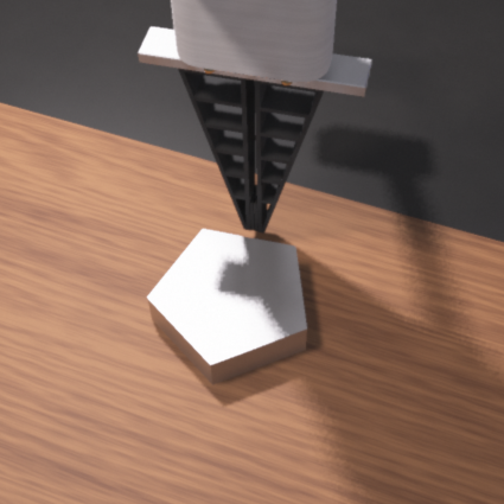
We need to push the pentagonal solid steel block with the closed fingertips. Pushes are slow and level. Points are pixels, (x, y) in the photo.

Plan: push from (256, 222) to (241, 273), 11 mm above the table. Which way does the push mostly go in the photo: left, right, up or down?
down

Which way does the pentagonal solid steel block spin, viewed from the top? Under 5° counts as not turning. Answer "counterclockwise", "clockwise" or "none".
none
